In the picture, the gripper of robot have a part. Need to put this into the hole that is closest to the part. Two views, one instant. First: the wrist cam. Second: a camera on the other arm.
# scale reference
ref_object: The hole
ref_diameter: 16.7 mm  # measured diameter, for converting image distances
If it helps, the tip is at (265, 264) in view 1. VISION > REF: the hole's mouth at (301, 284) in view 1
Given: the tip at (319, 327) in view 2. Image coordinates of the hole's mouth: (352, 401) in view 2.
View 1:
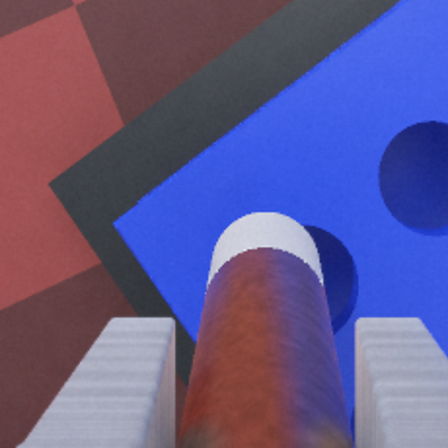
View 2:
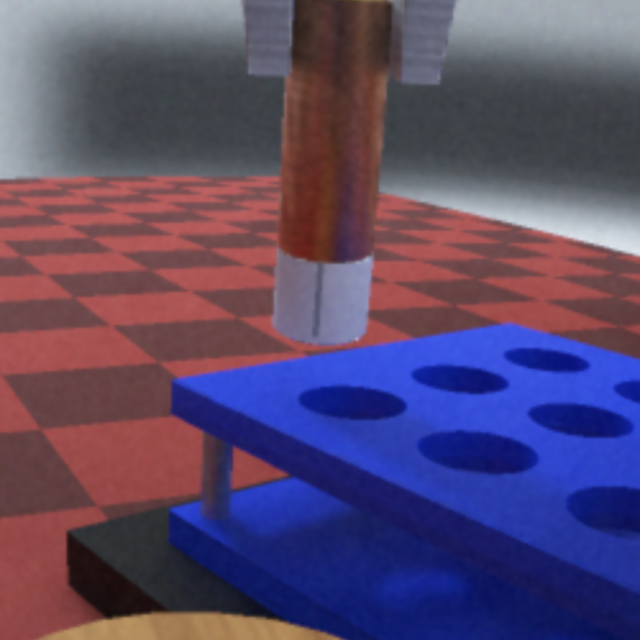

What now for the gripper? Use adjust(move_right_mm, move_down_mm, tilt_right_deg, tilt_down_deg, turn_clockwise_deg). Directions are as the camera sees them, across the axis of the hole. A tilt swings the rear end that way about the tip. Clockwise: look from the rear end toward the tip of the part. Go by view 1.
adjust(5.3, 4.9, 0, -9, 0)
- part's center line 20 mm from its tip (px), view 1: (265, 339)
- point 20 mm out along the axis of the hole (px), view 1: (310, 326)
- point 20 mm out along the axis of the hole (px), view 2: (362, 271)
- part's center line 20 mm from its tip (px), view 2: (328, 201)
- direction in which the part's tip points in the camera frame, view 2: [-0.04, 0.90, 0.42]
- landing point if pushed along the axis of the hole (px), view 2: (315, 390)
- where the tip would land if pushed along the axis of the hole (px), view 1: (265, 248)
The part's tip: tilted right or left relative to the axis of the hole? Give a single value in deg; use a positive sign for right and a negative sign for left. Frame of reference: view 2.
-1
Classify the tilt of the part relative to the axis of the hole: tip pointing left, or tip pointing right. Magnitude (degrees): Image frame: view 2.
1° left
